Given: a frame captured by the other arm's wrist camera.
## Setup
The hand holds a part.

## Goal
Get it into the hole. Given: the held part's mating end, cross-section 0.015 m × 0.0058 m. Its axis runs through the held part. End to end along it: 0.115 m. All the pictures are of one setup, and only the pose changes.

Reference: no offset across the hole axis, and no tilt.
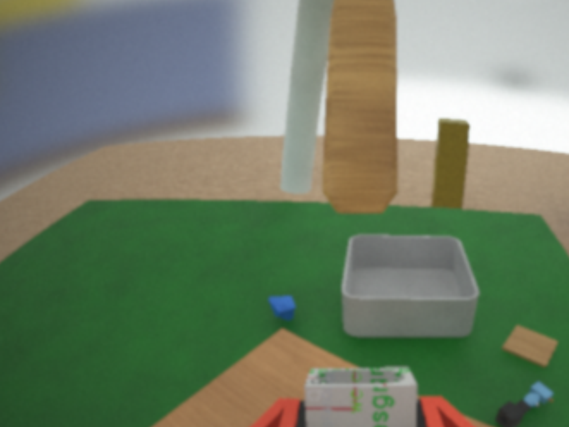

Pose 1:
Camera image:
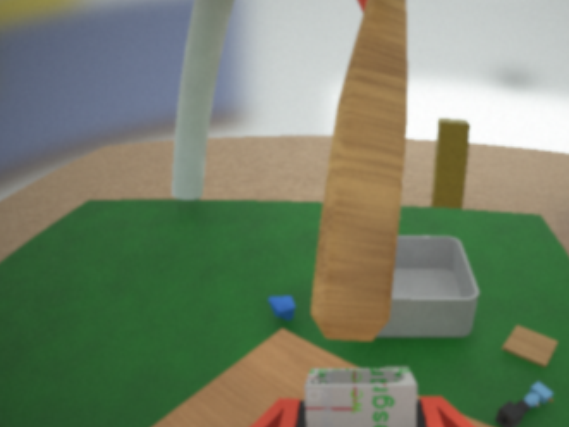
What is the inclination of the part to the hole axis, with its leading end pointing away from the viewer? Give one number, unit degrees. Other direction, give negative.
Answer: -4.4

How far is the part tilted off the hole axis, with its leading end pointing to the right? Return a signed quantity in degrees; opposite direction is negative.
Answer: -5.8

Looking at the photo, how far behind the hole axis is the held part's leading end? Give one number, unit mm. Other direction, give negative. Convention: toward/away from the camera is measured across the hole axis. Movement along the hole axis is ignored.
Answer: -5.1

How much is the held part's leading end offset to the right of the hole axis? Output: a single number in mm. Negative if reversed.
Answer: -2.1

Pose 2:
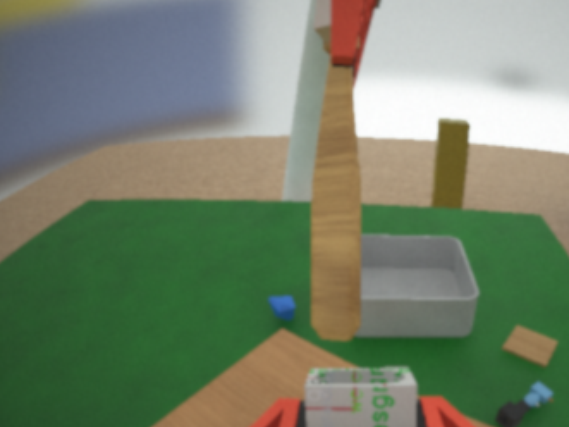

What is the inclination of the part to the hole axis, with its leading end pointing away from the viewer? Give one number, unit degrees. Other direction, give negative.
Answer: -2.0

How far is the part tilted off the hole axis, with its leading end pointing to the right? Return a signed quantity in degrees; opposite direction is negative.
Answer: 0.1

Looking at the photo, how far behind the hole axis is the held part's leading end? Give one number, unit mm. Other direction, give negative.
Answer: 33.4

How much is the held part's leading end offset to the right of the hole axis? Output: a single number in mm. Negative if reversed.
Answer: -5.6

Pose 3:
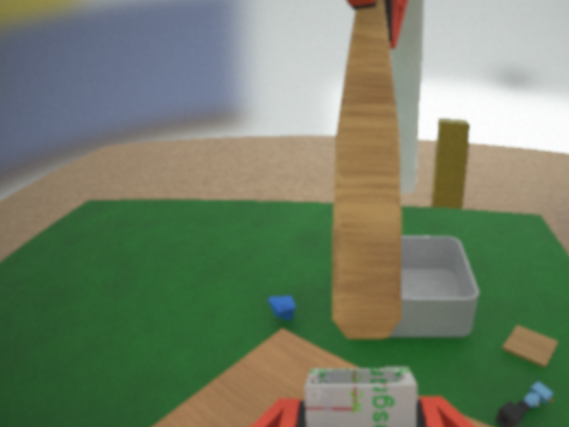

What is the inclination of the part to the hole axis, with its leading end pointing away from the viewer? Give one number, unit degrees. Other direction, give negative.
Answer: -3.4

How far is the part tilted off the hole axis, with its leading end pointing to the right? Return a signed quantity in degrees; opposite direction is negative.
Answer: 0.1

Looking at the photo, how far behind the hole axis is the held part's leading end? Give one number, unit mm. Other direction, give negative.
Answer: 7.8

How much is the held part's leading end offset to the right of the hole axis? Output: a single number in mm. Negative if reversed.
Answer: 1.6

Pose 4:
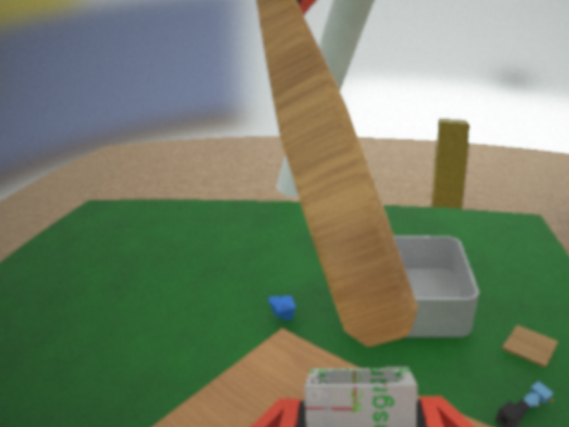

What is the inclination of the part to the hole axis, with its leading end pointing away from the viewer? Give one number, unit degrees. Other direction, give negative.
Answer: 0.5

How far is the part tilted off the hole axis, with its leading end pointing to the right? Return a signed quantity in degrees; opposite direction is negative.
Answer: 19.4

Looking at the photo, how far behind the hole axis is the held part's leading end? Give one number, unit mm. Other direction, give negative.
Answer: -2.9

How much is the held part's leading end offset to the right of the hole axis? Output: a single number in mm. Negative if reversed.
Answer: 5.5

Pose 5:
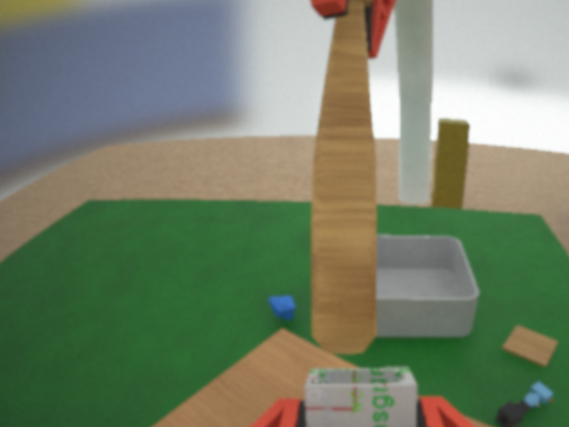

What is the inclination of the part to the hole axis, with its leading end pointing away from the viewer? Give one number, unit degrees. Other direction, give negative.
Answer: 1.4

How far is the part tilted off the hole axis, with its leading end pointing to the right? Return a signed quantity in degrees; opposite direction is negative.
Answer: 0.0

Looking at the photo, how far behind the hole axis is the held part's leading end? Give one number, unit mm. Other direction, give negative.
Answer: 14.0

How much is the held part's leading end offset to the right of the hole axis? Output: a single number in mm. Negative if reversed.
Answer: -3.3

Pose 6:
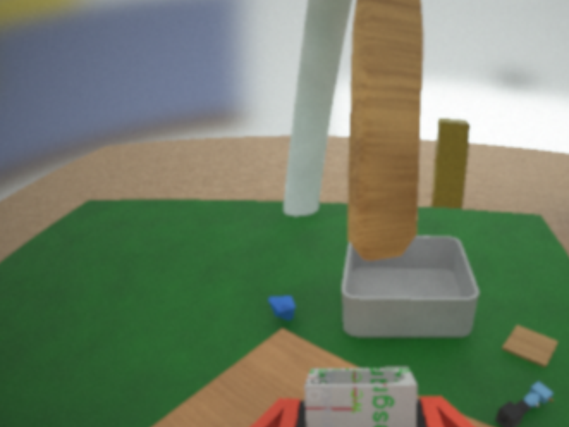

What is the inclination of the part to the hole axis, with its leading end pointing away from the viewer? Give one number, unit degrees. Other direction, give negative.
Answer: 17.4

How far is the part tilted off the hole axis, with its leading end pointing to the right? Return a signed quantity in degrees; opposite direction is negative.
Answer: -0.8

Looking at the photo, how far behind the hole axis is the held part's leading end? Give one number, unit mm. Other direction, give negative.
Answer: 2.6

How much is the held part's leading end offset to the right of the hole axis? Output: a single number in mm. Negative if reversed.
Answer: 4.6

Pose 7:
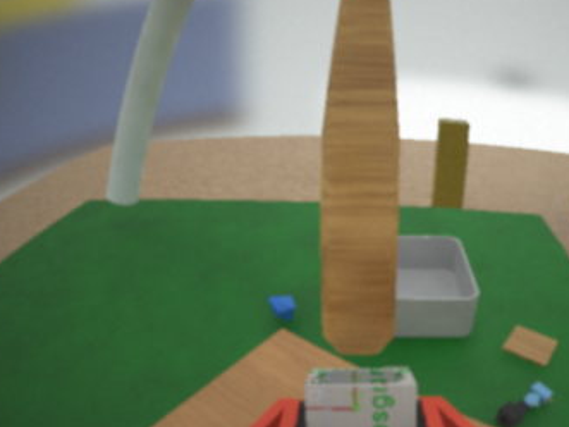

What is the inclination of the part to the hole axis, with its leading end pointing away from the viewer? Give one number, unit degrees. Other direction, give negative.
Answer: 13.0

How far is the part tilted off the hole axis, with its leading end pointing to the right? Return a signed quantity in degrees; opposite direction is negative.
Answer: -0.3

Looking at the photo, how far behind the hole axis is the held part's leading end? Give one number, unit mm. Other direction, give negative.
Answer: 4.9

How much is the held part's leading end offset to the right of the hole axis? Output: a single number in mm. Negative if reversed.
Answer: -0.2
